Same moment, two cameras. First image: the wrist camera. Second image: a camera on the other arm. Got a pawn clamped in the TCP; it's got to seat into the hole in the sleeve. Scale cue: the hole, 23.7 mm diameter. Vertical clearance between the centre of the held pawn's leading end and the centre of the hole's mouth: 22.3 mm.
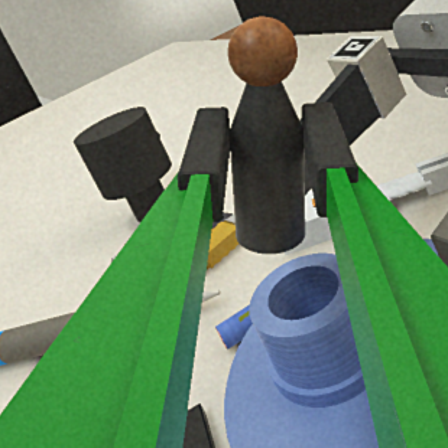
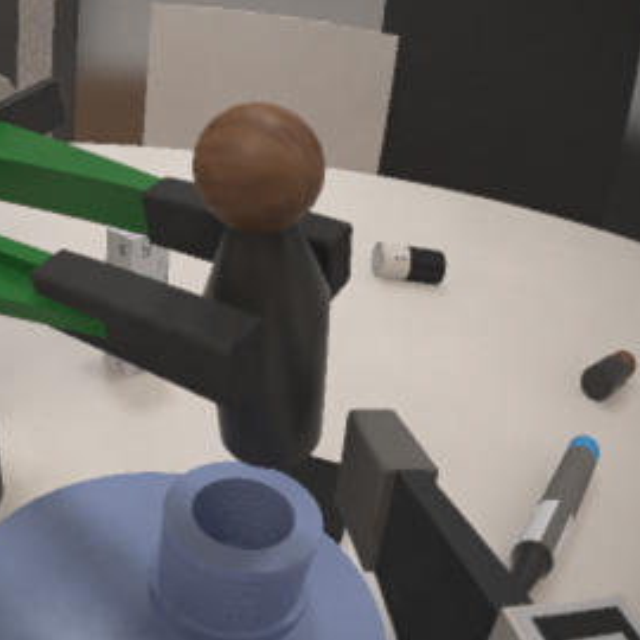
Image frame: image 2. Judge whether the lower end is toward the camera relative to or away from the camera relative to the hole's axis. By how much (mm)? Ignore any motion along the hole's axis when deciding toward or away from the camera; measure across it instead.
away, 1.7 mm
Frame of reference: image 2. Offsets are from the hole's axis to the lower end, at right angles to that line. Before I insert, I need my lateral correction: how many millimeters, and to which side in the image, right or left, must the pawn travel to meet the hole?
2.0 mm, left
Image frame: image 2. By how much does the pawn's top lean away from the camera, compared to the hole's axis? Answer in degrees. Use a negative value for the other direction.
-17
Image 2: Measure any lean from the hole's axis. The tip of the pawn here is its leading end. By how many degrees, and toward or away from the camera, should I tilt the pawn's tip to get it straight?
17 degrees, toward the camera.
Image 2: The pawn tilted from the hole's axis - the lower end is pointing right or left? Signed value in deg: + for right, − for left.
8
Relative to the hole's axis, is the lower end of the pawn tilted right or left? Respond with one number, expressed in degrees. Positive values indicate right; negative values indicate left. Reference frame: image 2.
8
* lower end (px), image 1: (270, 234)
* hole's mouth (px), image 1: (302, 291)
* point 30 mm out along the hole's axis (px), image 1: (269, 213)
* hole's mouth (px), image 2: (243, 511)
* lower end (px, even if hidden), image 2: (270, 428)
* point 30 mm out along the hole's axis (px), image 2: (266, 399)
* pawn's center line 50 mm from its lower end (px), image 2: (261, 211)
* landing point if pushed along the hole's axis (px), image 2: (253, 508)
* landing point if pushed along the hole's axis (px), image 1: (295, 291)
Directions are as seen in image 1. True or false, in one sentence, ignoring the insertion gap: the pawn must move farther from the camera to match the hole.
False, it must not move farther from the camera.
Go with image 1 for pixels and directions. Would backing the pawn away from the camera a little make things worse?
Yes
